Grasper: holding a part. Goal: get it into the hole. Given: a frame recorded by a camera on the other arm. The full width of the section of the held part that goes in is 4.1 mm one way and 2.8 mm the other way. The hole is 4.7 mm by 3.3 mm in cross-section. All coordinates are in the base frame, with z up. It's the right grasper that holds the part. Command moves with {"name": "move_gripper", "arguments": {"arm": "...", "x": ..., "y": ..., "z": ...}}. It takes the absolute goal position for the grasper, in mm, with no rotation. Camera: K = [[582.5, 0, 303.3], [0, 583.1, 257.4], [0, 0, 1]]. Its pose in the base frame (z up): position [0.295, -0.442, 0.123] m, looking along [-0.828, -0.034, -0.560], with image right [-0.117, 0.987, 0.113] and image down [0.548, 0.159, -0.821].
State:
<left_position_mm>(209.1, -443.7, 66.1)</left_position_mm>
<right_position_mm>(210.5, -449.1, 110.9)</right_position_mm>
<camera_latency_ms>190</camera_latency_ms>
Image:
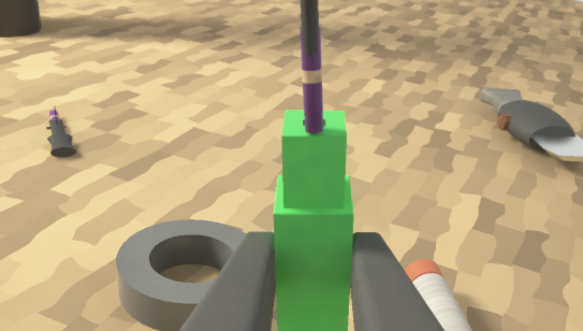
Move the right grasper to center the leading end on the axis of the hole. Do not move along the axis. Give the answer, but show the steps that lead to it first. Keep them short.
Now at (210.5, -449.1, 110.9)
Move by (-3.8, -0.4, 0.0)
x: 210.5 - 3.8 = 206.7
y: -449.1 - 0.4 = -449.5
z: 110.9 + 0.0 = 110.9
So: {"name": "move_gripper", "arguments": {"arm": "right", "x": 206.7, "y": -449.5, "z": 110.9}}
